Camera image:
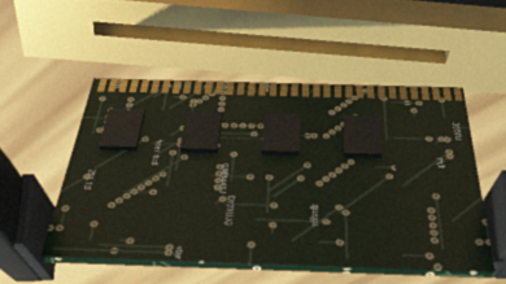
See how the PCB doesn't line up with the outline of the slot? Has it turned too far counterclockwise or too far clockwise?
counterclockwise
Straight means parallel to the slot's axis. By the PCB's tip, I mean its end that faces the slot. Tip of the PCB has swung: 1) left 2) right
2
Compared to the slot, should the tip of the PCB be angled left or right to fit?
Left.
